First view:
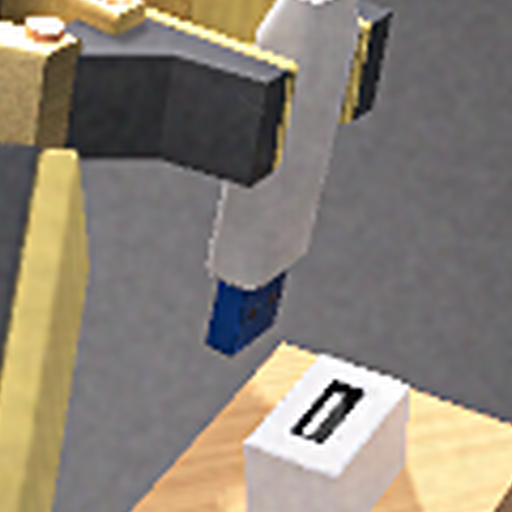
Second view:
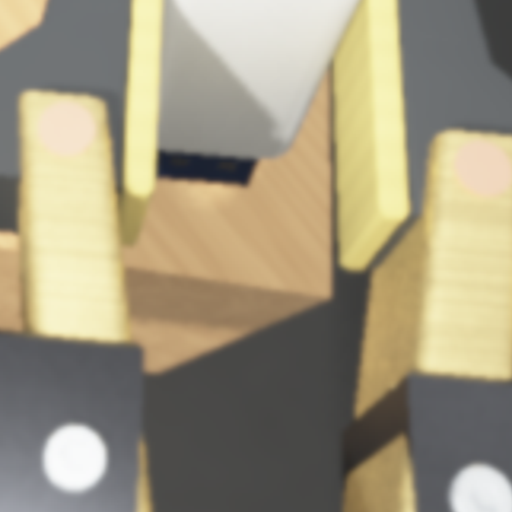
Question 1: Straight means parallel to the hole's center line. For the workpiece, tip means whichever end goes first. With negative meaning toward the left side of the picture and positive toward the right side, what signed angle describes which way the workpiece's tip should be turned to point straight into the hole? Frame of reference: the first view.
+11.7°
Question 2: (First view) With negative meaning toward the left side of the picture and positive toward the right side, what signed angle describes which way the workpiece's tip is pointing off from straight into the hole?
-11.7°
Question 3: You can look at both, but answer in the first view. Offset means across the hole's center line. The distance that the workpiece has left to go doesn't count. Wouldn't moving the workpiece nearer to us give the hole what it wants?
Yes
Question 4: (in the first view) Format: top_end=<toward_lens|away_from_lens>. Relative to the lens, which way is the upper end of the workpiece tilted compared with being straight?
top_end=away_from_lens
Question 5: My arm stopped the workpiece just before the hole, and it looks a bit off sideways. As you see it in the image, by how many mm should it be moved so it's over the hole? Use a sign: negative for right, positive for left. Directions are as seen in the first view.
-12.1 mm
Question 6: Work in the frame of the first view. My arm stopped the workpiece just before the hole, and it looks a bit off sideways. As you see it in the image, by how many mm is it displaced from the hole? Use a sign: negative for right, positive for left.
+12.1 mm
